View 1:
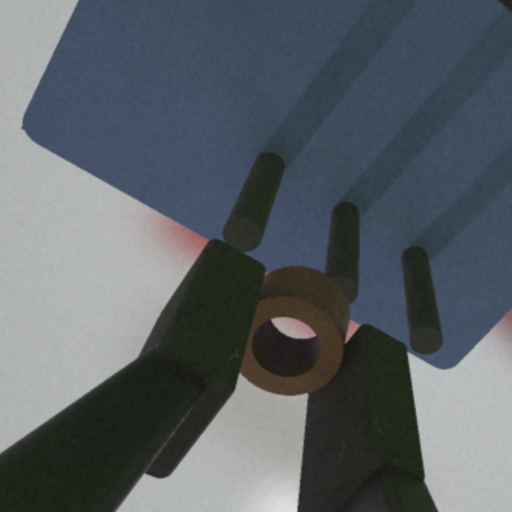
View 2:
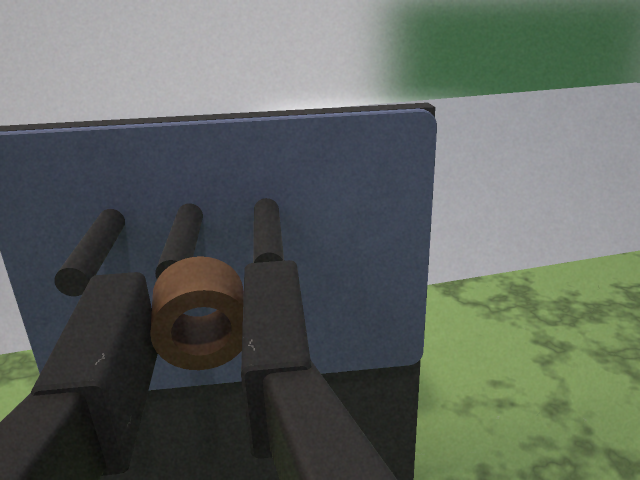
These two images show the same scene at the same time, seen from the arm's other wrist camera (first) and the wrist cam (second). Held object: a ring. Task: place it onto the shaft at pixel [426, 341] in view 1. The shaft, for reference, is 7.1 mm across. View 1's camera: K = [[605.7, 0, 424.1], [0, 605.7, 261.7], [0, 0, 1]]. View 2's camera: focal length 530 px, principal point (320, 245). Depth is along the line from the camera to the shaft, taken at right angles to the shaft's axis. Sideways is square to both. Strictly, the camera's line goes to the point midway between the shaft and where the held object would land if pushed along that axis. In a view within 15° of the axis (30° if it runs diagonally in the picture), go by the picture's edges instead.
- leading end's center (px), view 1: (299, 311)
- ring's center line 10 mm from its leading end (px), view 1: (289, 340)
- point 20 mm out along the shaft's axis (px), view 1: (435, 408)
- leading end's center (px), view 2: (198, 294)
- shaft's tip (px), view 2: (71, 282)
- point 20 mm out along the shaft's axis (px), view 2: (37, 334)
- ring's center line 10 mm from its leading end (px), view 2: (201, 323)
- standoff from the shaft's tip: 11.9 mm
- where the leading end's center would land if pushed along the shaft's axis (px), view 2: (204, 267)
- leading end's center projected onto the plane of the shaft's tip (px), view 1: (305, 277)
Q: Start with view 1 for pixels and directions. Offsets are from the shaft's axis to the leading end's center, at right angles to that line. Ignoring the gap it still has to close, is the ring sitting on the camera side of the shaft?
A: Yes
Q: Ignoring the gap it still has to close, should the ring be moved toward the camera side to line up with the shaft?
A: No
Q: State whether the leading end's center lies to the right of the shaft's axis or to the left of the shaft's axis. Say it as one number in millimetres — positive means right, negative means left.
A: -24.0
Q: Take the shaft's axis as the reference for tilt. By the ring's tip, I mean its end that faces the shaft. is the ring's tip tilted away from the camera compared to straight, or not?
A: yes
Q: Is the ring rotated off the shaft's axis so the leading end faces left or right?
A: right
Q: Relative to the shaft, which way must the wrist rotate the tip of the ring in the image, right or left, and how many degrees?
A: Left, 4 degrees
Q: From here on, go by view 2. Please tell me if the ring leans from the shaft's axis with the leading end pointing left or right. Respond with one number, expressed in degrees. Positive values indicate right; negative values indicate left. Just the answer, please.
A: -8
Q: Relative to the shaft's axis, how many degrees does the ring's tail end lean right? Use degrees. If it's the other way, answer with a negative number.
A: +8
